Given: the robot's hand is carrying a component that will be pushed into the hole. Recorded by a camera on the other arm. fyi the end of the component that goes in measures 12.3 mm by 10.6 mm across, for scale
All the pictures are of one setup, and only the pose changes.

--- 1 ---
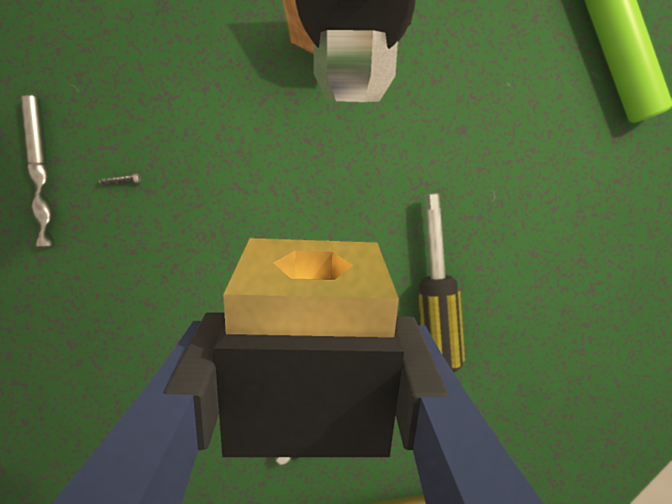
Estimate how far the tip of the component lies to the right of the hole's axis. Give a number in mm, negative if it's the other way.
+5

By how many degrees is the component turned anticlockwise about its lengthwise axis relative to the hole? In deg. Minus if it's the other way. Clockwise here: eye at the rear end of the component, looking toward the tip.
-12.4

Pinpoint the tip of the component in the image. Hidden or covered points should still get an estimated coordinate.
(353,100)

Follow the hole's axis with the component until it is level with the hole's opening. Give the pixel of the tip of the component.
(342,265)

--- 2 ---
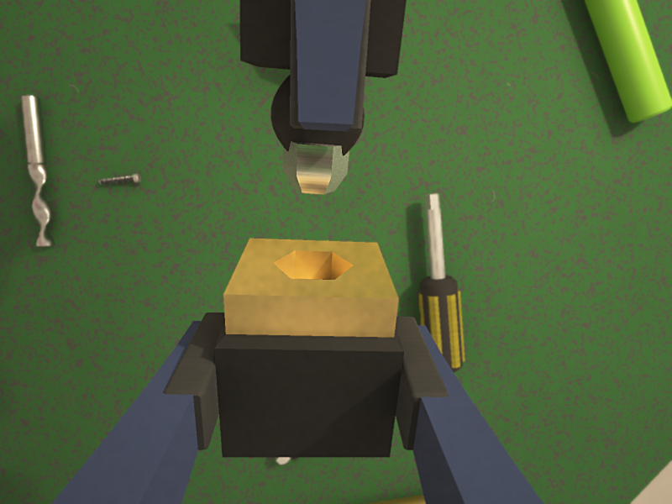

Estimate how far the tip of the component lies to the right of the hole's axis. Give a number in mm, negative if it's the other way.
0

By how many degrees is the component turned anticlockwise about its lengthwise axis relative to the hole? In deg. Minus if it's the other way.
-1.8

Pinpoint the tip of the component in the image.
(313,189)

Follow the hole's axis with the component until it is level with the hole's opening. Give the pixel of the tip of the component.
(312,242)

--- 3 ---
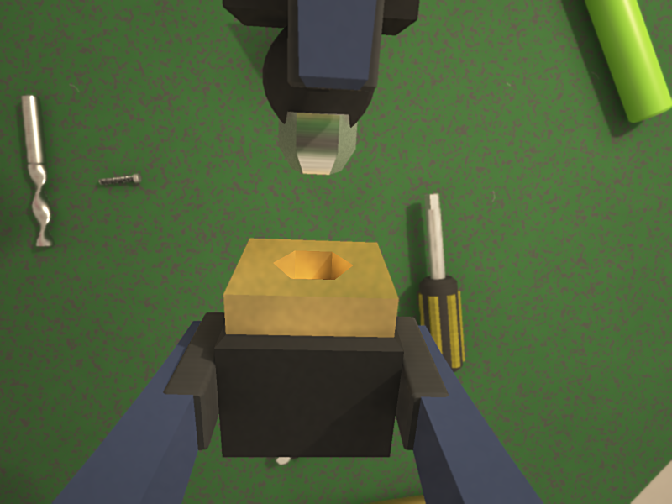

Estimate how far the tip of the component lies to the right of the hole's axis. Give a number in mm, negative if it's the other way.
0

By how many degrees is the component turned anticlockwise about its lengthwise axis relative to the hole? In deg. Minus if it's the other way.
0.0

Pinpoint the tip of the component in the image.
(316,169)

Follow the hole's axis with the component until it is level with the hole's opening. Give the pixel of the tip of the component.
(313,264)

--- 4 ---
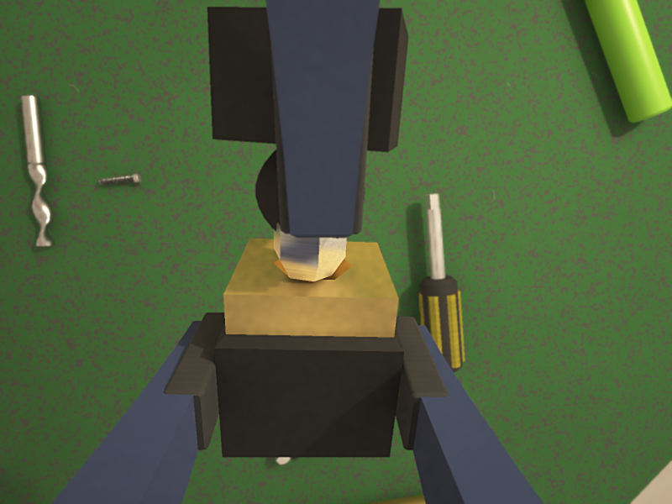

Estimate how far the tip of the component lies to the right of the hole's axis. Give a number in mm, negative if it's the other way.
-1

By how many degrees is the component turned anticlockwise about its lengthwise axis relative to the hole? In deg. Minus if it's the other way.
-15.2

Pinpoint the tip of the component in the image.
(308,272)

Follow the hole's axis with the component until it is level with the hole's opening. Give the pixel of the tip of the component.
(308,274)
